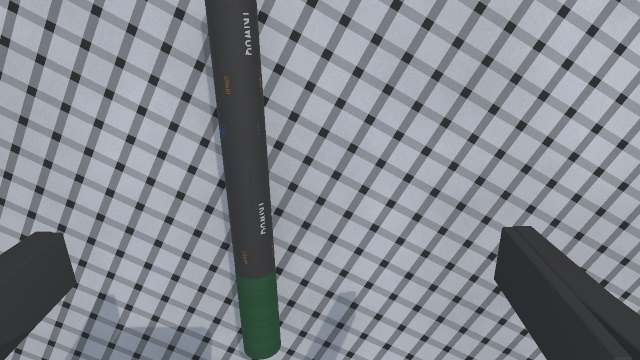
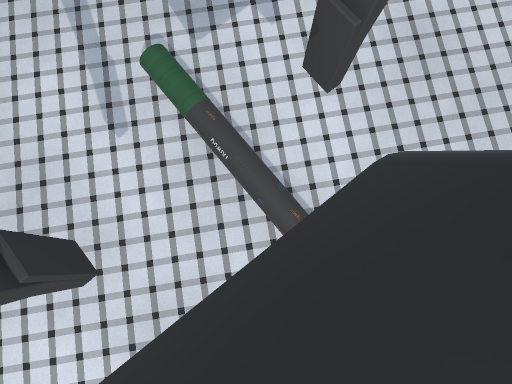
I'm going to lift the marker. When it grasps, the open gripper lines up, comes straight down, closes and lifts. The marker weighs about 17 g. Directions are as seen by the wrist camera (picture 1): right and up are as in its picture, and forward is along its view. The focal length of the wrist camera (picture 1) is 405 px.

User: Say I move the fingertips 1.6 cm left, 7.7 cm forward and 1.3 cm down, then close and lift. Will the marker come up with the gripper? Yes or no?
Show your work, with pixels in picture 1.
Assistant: Open fingertips: [148, 253] and [374, 250]
Their height above the table: 0.3 cm
Way in: clear.
The fingers overlap it by 1.3 cm from their tips.
Width at the pads: 1.5 cm
Once gripped, the pads press on it head-on.
Weight: about 17 g
Center of mass: [249, 200], 2.7 cm horizontally from the middle of where it's gripped
The pads can hold that.
Answer: Yes

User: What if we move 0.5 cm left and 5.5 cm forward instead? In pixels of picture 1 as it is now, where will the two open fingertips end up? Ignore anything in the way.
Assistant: [151, 228] and [414, 224]

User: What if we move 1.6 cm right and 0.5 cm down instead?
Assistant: [144, 279] and [571, 275]
